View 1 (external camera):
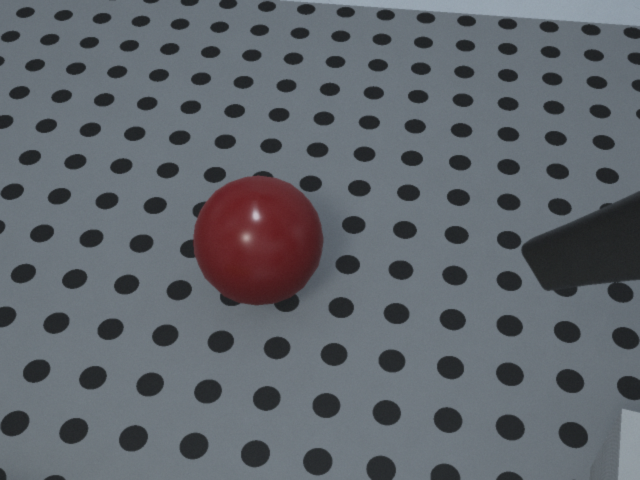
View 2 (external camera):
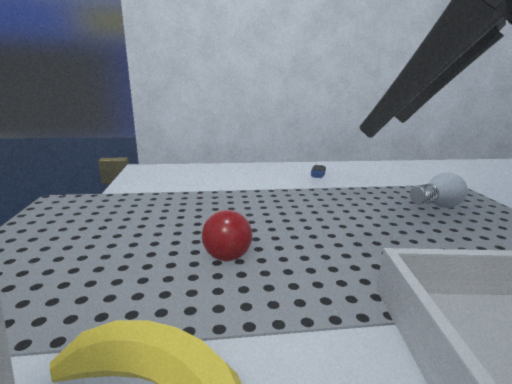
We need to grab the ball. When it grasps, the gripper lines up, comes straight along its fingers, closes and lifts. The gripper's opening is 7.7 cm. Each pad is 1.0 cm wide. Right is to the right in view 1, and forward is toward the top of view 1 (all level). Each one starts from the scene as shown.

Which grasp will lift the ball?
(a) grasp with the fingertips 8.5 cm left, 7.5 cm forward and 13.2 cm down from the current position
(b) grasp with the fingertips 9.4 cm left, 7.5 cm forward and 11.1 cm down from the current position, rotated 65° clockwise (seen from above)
(b)
